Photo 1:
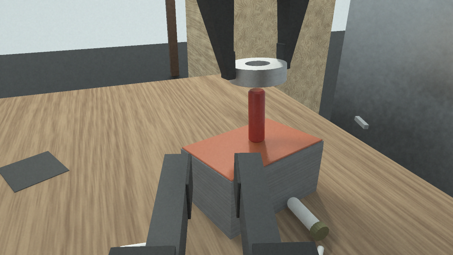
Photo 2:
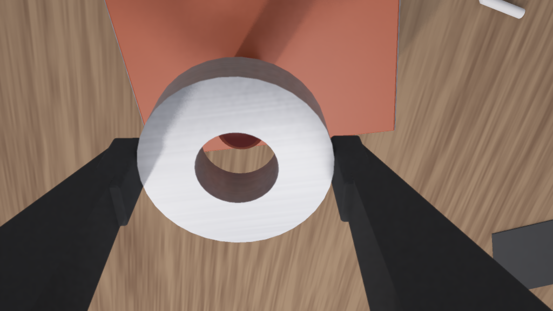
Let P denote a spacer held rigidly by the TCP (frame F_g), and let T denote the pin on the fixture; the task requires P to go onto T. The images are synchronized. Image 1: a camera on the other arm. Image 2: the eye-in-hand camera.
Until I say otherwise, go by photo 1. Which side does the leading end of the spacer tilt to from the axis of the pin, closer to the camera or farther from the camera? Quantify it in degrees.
farther, 0.1°

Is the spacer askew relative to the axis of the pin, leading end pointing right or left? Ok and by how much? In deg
right, 0.1°

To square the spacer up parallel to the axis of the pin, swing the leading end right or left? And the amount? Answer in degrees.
left, 0.1°

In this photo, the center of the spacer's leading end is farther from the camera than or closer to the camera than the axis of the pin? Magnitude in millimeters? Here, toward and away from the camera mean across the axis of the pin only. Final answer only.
closer, 1 mm
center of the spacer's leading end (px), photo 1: (257, 79)
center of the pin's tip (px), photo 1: (256, 89)
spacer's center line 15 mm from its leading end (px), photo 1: (257, 65)
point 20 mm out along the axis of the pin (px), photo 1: (256, 70)
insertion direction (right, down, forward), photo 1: [0.03, 0.92, 0.39]
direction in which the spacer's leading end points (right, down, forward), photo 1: [0.04, 0.92, 0.39]
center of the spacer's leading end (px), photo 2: (239, 141)
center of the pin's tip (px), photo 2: (240, 130)
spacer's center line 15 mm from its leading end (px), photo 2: (237, 166)
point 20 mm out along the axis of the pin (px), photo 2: (238, 160)
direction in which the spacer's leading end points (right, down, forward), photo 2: [-0.04, -0.52, 0.85]
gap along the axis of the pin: 11 mm
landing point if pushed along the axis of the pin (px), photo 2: (240, 126)
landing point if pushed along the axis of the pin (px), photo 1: (257, 90)
